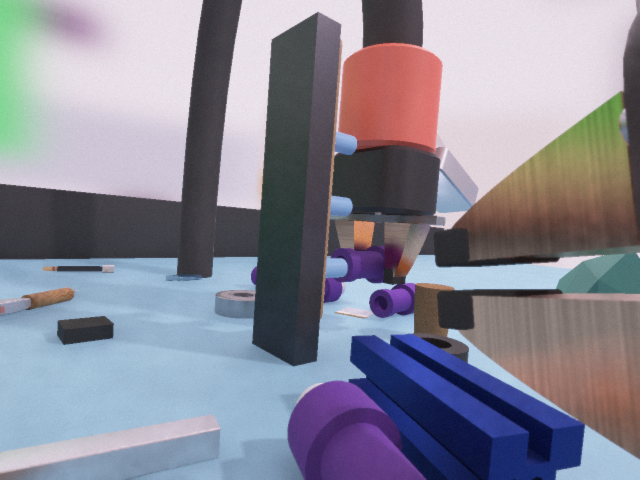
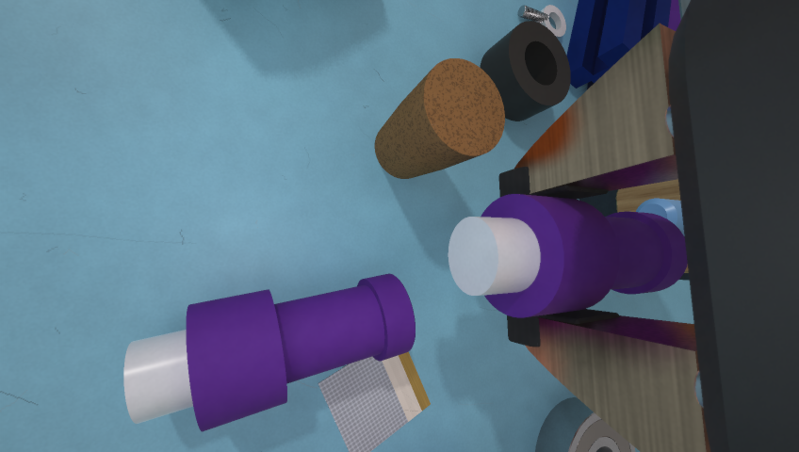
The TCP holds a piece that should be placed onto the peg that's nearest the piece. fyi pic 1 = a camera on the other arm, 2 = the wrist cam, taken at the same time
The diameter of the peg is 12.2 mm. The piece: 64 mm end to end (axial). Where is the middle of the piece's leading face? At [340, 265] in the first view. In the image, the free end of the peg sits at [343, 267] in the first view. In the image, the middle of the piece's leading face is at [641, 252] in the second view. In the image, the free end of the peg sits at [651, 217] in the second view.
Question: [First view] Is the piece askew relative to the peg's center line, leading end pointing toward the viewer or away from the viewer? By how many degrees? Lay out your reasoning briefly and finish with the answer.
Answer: Leading end at [340, 265]
30 mm back along its center line: [369, 264]
If it were straight, that would be at [369, 264]
The difference has a component of 0.1 px toward the viewer
At about 1.0 px/mm, that's 0.1 / 1.0 = 0.1 mm
Its back end leans asin(0.1 / 30) = 0° that way
Final answer: 0°

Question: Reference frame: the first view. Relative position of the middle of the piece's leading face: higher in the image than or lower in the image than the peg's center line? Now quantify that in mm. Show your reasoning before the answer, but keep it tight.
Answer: Leading end at [340, 265], peg at [343, 267]
Gap along the axis ≈ 7.8 mm
Pushed straight on, it lands at [332, 265]
Its miss has a component of 2.7 px toward the top of the picture
Scale that way ≈ 1.5 px/mm
Offset = 2.7 / 1.5 = 1.8 mm
Final answer: Higher, 1.8 mm

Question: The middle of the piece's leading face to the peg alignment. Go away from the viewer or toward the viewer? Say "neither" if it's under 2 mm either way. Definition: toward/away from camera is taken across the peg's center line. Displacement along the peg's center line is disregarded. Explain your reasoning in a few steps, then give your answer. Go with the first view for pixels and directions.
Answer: The first view: leading end at [340, 265], peg at [343, 267]
The second view: leading end at [641, 252], peg at [651, 217]
Let g be the gap along the axis, d the offset away from the first view's camera, and s the offset downward in the first view
s ≈ -1.8 mm
In the first view it looks -1.8 mm out along the axis: 0.72 g - 0.69 d = -1.8
In the second view it looks 10.7 mm across the axis (down is positive): 1.0 d + 0.04 s = 10.7
Solving: g = 7.8 mm, d = 10.8 mm
Final answer: Toward
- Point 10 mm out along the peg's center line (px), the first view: [353, 267]
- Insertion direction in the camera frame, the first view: [-0.76, -0.02, -0.64]
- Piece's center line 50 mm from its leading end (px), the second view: [519, 254]
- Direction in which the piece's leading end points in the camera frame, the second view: [0.90, 0.02, 0.44]
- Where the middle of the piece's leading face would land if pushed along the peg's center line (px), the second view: [656, 251]
